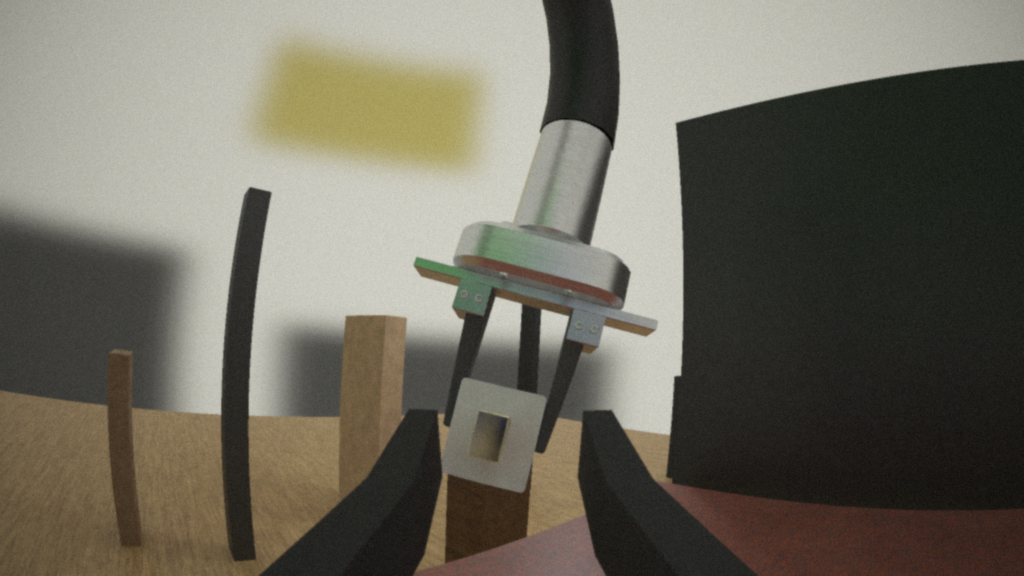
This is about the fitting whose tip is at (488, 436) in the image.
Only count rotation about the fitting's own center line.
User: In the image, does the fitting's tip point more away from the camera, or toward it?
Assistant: Toward

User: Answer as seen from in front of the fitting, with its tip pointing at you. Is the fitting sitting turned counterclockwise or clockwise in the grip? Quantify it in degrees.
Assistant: Counterclockwise, 2 deg
